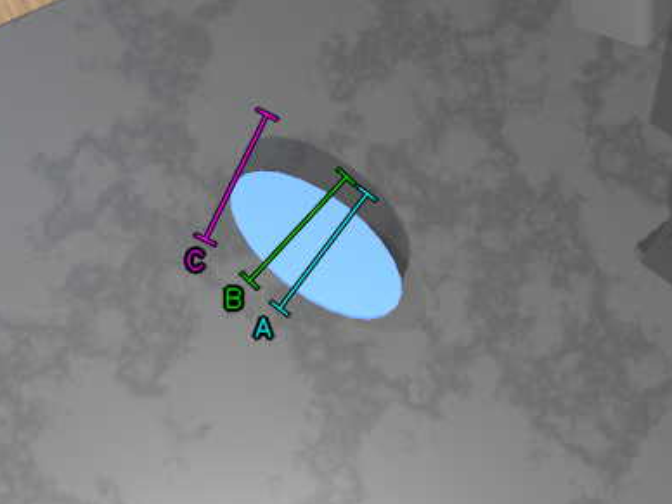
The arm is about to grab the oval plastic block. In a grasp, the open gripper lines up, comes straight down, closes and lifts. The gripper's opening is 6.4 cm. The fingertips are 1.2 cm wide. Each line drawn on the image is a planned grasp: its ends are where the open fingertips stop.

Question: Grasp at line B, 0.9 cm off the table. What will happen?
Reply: It's held firmly, and lifts cleanly.
